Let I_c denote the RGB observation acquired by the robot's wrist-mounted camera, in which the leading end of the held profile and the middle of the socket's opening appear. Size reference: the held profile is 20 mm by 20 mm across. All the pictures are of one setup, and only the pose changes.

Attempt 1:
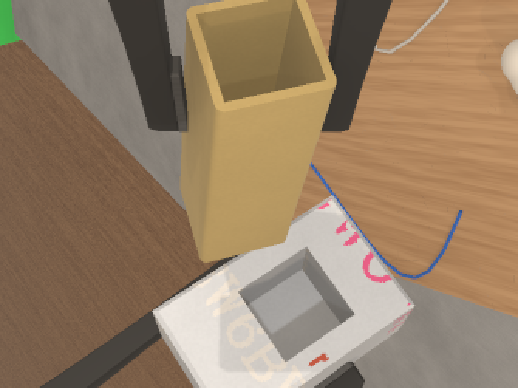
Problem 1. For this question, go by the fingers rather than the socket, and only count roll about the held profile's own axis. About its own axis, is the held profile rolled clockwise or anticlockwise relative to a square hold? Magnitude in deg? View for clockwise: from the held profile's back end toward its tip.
17° anticlockwise
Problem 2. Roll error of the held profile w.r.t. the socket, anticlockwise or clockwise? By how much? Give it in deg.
17° clockwise
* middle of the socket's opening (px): [296, 302]

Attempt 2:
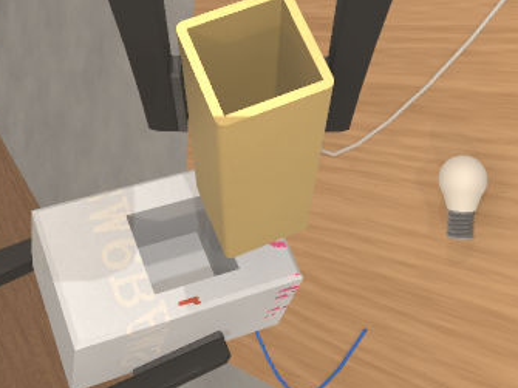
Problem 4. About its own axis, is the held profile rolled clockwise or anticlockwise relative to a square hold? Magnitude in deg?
22° anticlockwise
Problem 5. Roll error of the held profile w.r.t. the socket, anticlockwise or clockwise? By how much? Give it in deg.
1° anticlockwise
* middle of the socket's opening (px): [182, 242]

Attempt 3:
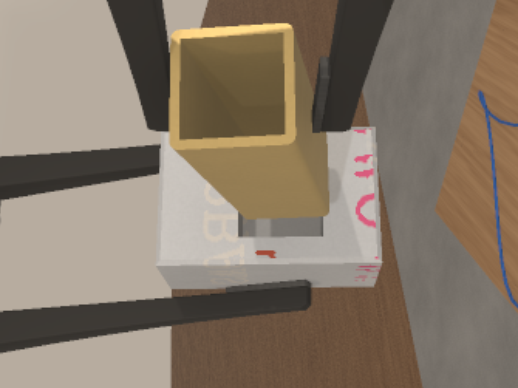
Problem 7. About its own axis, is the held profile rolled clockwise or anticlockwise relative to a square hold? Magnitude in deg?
1° anticlockwise
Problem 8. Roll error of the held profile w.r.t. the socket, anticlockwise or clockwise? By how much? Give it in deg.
0°
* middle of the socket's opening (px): [280, 195]

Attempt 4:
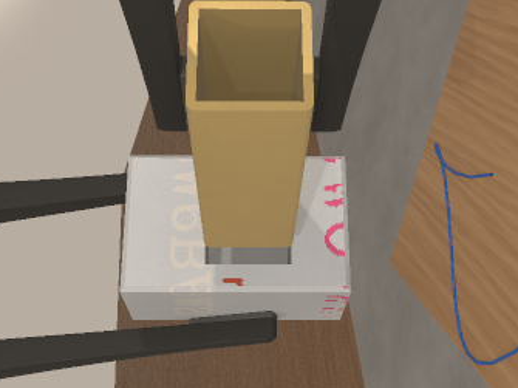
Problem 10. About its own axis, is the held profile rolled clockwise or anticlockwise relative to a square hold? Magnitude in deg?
0°
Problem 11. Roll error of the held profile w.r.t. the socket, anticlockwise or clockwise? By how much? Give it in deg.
0°
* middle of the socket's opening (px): [248, 223]

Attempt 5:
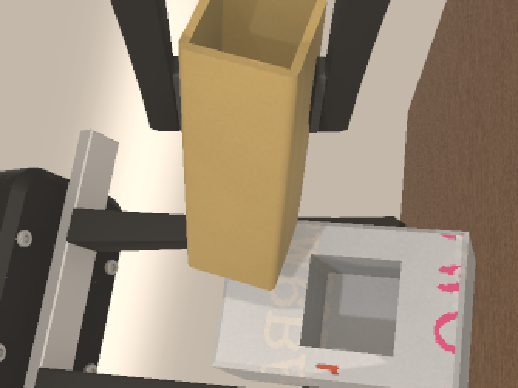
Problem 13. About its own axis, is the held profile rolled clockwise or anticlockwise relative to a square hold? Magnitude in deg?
18° clockwise
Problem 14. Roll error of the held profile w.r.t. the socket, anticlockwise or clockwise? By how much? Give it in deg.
7° clockwise
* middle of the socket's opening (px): [350, 303]
